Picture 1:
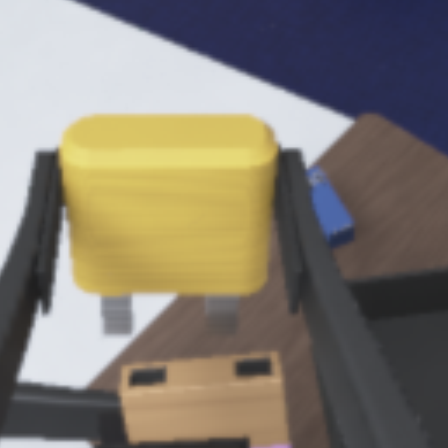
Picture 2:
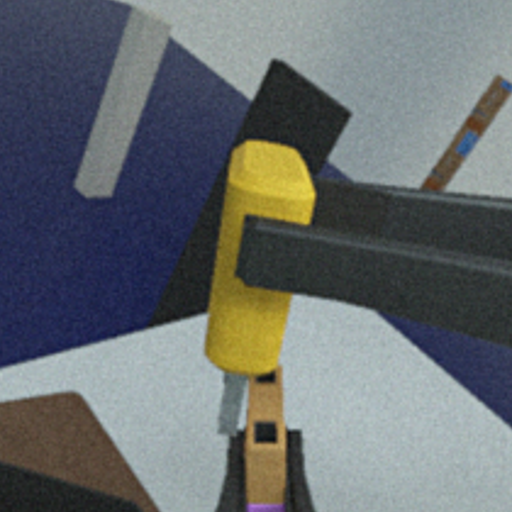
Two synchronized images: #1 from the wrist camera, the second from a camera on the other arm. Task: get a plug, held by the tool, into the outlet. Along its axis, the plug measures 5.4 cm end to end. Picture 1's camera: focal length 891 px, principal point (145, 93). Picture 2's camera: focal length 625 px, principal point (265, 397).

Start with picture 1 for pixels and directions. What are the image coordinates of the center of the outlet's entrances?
(200, 371)
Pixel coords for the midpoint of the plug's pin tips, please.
(169, 330)
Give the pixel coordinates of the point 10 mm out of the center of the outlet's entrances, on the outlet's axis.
(194, 333)
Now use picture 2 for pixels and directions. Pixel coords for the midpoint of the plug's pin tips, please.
(228, 401)
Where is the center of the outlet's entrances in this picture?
(265, 402)
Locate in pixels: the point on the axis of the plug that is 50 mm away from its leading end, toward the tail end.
(268, 179)
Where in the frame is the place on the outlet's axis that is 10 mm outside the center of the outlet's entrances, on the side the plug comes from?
(265, 368)
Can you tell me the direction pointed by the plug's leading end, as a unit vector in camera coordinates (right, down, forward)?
[-0.18, 0.85, 0.50]
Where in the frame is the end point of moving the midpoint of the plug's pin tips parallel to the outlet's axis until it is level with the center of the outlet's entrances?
(229, 417)
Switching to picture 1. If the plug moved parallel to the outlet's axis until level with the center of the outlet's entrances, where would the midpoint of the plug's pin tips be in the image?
(172, 347)
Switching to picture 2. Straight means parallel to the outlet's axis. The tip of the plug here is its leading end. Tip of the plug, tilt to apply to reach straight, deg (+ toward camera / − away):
-6.7°
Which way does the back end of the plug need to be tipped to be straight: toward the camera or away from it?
The back end needs to be tipped toward the camera.
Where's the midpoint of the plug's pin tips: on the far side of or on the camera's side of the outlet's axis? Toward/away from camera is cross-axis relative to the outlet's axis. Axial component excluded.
camera's side
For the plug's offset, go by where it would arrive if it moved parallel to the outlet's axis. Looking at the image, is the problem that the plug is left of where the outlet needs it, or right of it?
It's left of it.
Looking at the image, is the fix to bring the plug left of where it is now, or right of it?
The fix is to bring it right.
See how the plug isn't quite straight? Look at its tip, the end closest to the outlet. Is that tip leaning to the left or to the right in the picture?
Left
